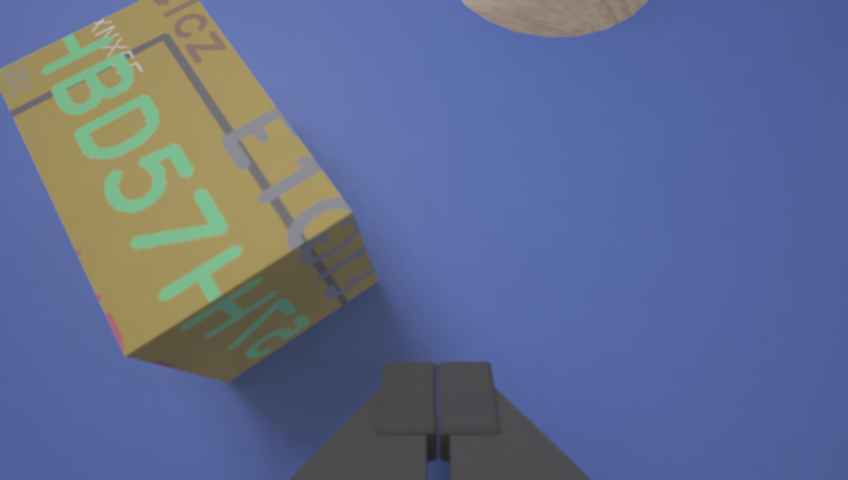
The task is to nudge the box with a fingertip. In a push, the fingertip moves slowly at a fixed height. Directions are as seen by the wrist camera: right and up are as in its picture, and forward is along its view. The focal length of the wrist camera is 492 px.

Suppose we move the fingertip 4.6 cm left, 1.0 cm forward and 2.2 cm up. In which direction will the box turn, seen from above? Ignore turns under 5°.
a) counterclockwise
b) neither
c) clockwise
c
